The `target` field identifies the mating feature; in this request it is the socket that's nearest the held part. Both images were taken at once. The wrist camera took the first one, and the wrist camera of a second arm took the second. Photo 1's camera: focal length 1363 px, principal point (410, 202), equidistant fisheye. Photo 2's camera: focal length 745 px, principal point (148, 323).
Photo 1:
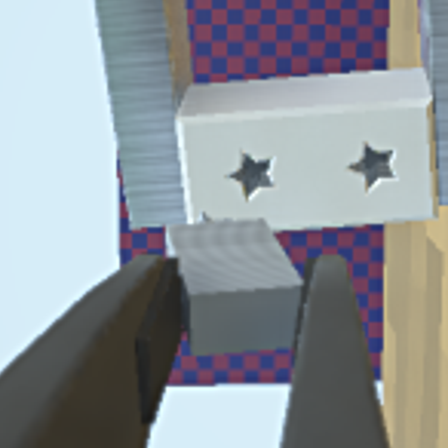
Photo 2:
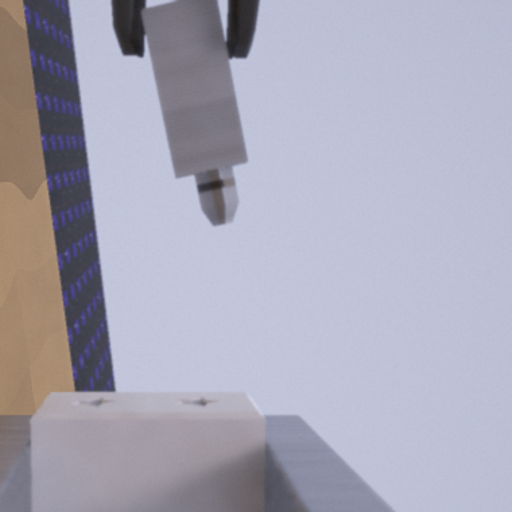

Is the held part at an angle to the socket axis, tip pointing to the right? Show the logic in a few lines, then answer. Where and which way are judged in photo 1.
Tip at (206, 228)
20 mm back along its center line: (232, 286)
If it were straight, that would be at (189, 302)
The difference has a component of 39.7 px to the right
At about 10.74 px/mm, that's 39.7 / 10.74 = 3.7 mm
Its back end leans asin(3.7 / 20) = 11° that way, so its tip points to the left
So: No
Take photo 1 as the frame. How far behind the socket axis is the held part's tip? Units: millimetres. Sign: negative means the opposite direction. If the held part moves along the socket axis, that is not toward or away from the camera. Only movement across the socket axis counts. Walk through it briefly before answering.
Photo 1: tip at (206, 228), socket at (253, 175)
Photo 2: tip at (221, 224), socket at (195, 401)
Let g be the gap along the axis, d the offset away from photo 1's camera, and s the offset to the right in photo 1
s ≈ -4.0 mm
In photo 1 it looks 6.4 mm out along the axis: 0.31 g + 0.95 d + 0.04 s = 6.4
In photo 2 it looks 24.7 mm out along the axis: 0.98 g + 0.19 d + 0.05 s = 24.7
Solving: g = 25.7 mm, d = -1.5 mm
So: -1.5
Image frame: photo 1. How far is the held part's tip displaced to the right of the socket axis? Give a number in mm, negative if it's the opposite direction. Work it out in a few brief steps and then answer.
Tip at (206, 228), socket at (253, 175)
Gap along the axis ≈ 25.6 mm
Pushed straight in, it lands at (224, 157)
Its miss has a component of 32.1 px to the left
Scale that way ≈ 8.0 px/mm
Offset = 32.1 / 8.0 = 4.0 mm
So: -4.0
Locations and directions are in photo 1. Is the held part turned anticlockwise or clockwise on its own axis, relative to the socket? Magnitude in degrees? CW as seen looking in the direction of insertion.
Clockwise, 4°
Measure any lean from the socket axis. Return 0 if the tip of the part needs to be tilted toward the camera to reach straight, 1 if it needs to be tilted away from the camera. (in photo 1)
0
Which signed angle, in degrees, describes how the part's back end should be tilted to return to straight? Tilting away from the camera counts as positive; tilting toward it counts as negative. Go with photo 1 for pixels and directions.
+7°
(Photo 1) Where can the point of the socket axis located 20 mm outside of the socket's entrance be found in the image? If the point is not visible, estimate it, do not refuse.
(244, 230)
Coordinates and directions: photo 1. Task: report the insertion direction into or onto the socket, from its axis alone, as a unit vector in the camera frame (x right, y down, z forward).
[-0.06, -0.32, 0.94]
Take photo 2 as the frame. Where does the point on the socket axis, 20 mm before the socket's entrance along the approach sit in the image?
(196, 264)
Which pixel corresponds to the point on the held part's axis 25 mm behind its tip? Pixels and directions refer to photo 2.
(185, 41)
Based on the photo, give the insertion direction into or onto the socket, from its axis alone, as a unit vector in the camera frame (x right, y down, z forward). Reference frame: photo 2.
[0.00, 1.00, 0.10]
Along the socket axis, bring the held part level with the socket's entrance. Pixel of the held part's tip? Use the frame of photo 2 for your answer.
(220, 405)
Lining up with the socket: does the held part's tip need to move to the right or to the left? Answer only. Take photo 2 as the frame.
Left
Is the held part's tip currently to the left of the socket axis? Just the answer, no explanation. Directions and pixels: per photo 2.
No
